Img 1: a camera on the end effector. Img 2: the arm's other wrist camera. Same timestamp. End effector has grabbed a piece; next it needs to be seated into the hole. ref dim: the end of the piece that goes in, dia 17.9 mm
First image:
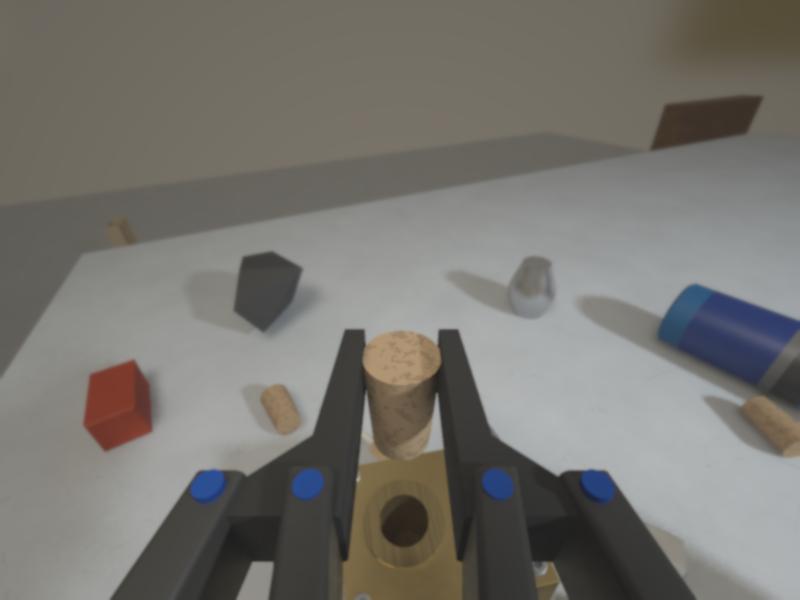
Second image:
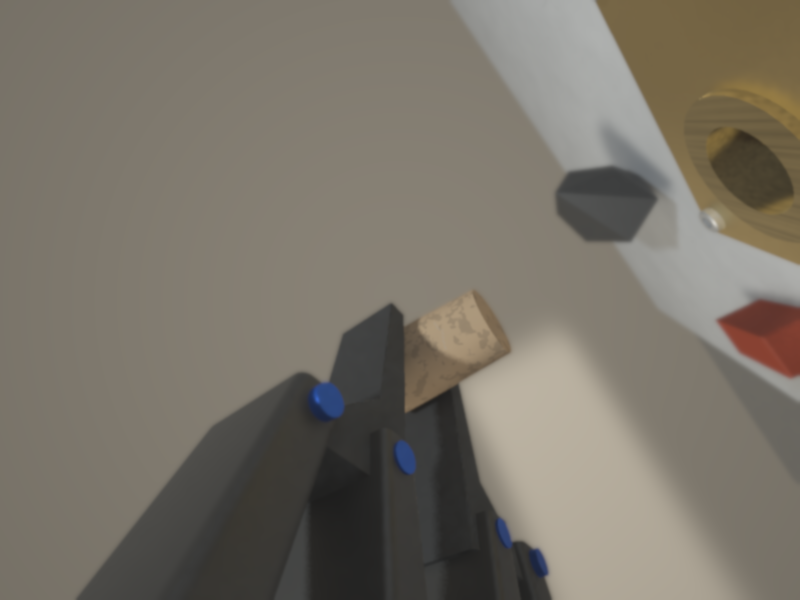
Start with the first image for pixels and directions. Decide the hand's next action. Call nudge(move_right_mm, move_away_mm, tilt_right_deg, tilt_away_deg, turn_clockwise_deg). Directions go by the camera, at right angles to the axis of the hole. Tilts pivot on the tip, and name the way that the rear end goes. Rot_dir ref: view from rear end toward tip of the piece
nudge(-0.8, 0.7, -2, 0, 0)
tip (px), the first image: x=401, y=434
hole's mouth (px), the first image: x=403, y=519
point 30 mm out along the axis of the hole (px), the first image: x=401, y=473
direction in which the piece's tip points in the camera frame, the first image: [0.00, 0.83, 0.56]
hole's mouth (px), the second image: x=745, y=171
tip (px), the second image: x=492, y=320
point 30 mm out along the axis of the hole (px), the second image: x=582, y=267
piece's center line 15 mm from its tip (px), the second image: x=436, y=351
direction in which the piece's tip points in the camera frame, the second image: [0.79, -0.51, -0.34]
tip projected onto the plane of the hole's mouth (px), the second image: x=747, y=168
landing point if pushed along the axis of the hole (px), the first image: x=406, y=521

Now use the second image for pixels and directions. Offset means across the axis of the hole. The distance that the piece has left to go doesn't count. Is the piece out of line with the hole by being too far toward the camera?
Yes

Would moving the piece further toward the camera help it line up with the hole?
No
